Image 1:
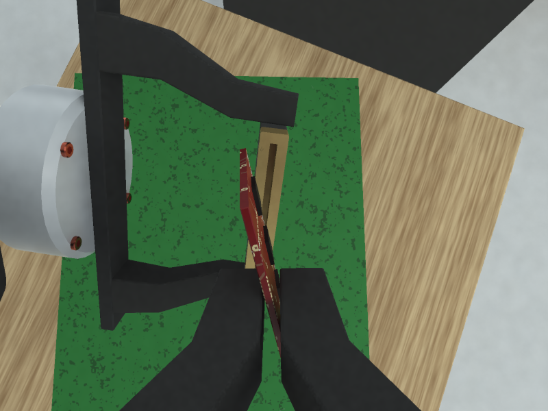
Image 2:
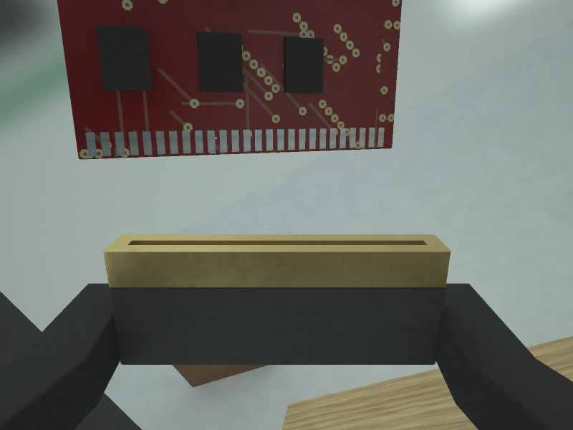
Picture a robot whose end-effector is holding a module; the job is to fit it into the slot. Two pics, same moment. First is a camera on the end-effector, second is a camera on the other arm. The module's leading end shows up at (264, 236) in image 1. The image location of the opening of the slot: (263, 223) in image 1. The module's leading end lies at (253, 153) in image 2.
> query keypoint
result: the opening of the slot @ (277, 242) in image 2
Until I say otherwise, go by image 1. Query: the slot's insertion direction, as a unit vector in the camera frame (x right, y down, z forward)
[-0.03, -0.41, 0.91]
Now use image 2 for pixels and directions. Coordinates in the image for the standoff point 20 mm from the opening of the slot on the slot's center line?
(276, 133)
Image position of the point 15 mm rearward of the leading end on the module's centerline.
(251, 60)
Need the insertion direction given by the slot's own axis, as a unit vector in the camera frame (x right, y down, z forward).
[0.00, 0.95, 0.31]
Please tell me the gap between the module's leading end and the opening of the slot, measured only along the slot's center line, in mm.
16.8
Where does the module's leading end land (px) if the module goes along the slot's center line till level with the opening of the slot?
(255, 242)
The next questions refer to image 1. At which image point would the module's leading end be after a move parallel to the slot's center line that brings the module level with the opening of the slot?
(264, 212)
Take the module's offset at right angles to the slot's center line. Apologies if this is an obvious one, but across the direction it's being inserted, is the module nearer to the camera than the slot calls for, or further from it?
nearer
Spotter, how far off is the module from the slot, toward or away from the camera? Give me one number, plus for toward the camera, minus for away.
+4.0 mm
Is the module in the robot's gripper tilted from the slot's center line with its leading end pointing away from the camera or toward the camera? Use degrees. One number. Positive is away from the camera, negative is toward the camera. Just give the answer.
-0.3
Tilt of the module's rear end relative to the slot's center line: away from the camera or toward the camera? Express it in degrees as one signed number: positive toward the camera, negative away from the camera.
-0.3
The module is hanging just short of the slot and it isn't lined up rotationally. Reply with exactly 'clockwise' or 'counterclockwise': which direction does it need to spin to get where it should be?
clockwise
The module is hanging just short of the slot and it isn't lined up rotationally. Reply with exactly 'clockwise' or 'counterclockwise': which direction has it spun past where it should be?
counterclockwise
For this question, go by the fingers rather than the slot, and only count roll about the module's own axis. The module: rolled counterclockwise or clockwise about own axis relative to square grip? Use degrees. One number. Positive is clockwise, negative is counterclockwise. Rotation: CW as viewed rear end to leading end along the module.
-10.7
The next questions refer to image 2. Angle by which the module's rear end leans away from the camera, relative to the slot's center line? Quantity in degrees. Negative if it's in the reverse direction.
3.0
